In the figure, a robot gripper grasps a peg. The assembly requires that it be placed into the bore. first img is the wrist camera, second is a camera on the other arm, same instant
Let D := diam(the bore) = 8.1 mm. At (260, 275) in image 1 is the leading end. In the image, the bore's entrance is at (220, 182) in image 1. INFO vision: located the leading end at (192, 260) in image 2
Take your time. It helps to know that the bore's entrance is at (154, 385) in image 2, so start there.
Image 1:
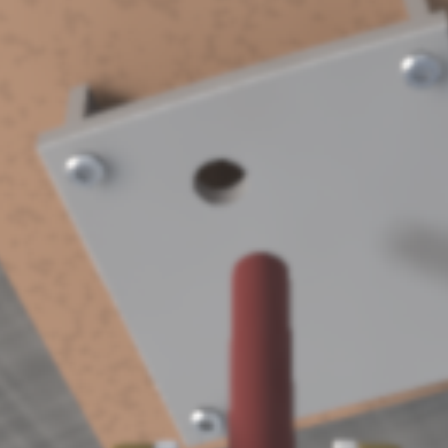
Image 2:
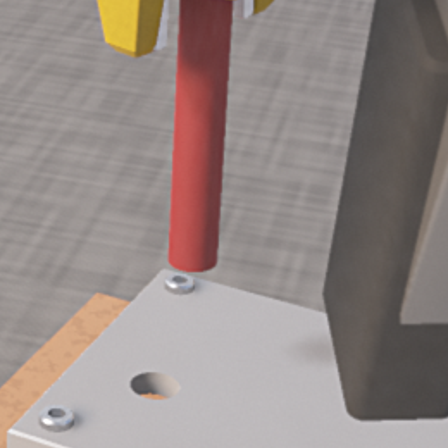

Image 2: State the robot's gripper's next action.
Tilt the peg's tail end 2° right, pivoting on its leading end. Shift the peg 4.0 mm left and 3.2 mm to the near side. Then push it straight in.

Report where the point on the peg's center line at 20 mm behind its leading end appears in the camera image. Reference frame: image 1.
(261, 369)

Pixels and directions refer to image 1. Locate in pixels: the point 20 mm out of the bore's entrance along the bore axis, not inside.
(222, 262)

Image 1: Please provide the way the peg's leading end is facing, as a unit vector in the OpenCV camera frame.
[0.00, -0.70, 0.71]

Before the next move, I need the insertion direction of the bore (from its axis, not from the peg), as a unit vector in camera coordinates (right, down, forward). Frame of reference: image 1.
[-0.03, -0.72, 0.69]

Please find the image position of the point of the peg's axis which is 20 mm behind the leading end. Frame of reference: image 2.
(198, 143)

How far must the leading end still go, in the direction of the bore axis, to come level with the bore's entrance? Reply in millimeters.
21.6 mm

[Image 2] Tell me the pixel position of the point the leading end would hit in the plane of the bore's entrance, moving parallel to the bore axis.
(180, 377)

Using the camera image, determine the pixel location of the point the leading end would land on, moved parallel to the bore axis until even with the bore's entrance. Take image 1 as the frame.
(255, 188)

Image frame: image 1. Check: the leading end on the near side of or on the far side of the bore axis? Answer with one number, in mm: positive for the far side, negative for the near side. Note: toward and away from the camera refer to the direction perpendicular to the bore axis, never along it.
+1.3

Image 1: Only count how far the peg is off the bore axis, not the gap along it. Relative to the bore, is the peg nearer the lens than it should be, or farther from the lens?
Farther

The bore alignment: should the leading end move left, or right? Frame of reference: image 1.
left

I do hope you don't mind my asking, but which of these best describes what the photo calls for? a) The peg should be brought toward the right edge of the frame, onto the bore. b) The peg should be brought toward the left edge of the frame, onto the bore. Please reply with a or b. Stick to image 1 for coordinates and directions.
b
